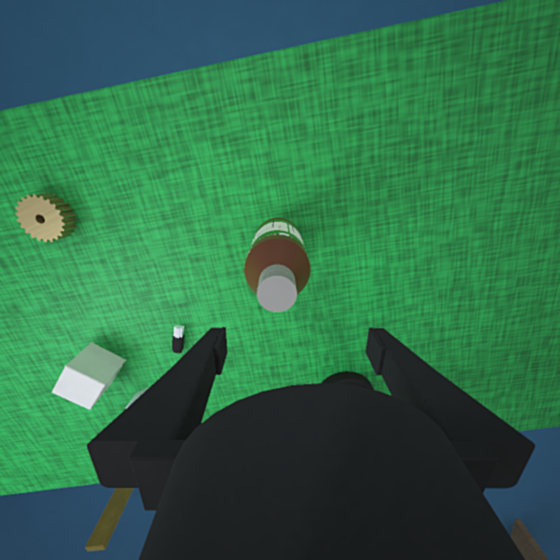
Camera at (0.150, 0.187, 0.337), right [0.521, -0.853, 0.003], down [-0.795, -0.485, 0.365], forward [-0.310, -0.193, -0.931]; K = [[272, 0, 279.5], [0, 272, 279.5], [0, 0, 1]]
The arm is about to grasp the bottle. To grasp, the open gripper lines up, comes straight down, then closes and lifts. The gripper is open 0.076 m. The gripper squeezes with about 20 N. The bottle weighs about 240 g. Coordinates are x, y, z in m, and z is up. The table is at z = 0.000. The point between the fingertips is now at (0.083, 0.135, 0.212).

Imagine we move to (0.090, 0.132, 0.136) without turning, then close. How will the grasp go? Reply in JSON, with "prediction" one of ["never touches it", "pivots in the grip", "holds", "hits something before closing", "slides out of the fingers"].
{"prediction": "holds"}

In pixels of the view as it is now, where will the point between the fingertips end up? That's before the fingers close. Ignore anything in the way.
(299, 280)
